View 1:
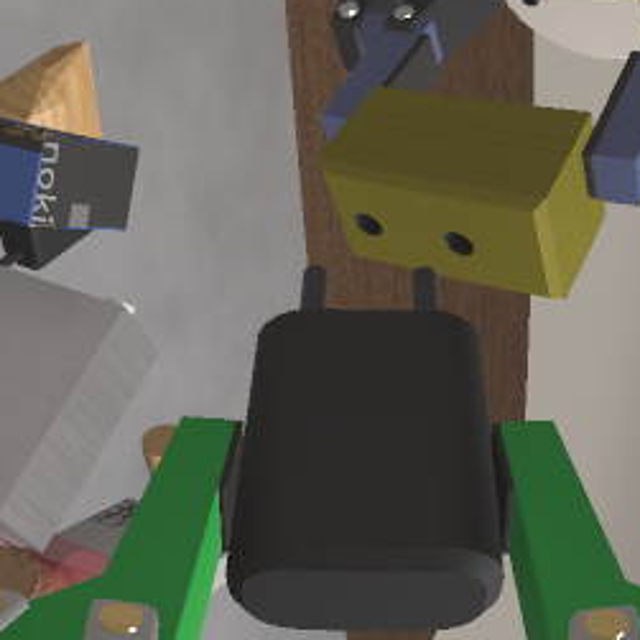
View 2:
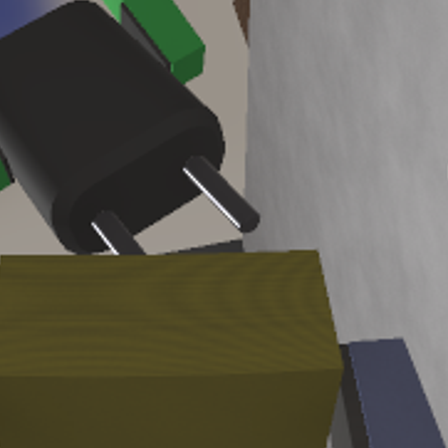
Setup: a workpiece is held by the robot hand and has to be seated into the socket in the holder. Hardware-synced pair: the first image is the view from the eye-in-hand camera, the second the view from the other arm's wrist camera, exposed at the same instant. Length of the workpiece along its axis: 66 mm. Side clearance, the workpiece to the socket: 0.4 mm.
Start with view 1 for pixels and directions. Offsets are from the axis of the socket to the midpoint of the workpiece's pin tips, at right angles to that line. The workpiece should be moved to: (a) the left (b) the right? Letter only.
b
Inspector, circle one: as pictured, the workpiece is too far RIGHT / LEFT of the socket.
Left
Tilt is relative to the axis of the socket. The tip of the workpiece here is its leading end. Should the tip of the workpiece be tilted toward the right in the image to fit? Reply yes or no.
yes
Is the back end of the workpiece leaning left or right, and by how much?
Right, 22°
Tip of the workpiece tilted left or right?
Left
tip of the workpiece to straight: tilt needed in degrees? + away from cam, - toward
-21°
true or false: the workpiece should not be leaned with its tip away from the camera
true
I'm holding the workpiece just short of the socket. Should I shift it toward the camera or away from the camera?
I should shift it toward the camera.
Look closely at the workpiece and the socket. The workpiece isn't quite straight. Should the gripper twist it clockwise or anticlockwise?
anticlockwise
